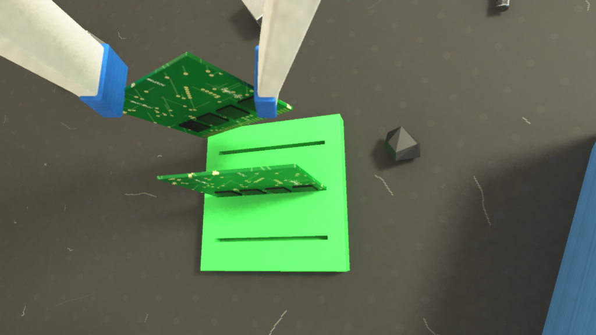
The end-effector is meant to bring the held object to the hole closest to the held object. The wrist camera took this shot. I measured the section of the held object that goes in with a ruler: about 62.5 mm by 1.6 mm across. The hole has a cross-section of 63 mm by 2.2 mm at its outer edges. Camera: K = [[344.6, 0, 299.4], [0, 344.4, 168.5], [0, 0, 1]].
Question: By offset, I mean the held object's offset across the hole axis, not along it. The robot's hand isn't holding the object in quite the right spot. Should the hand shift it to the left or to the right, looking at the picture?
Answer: It should shift it to the right.
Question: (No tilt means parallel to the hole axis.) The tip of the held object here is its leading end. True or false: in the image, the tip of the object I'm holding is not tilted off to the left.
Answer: True
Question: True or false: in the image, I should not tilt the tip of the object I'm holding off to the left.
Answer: False
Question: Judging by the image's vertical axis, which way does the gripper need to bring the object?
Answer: Down
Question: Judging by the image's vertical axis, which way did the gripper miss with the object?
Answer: Up
